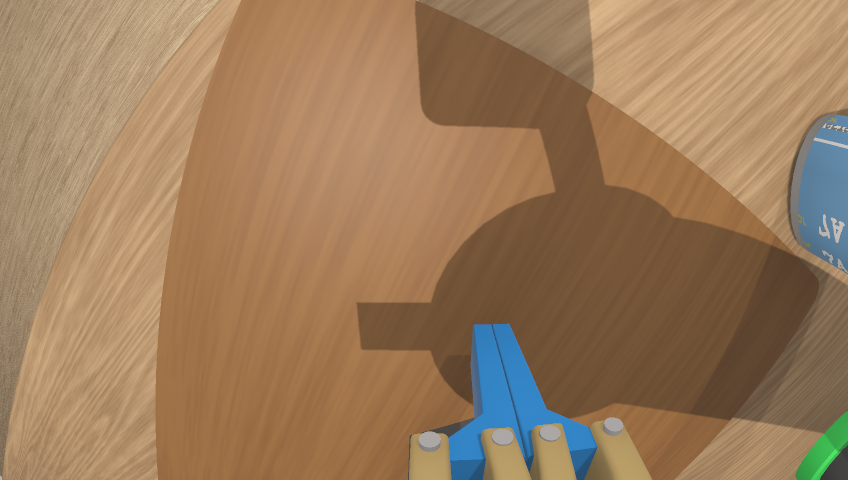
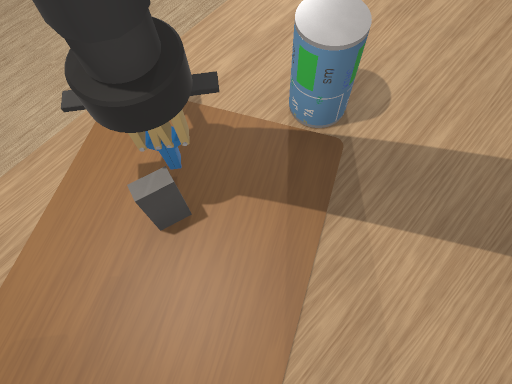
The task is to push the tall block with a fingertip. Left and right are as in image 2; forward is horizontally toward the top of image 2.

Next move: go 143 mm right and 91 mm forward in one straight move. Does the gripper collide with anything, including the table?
Yes.
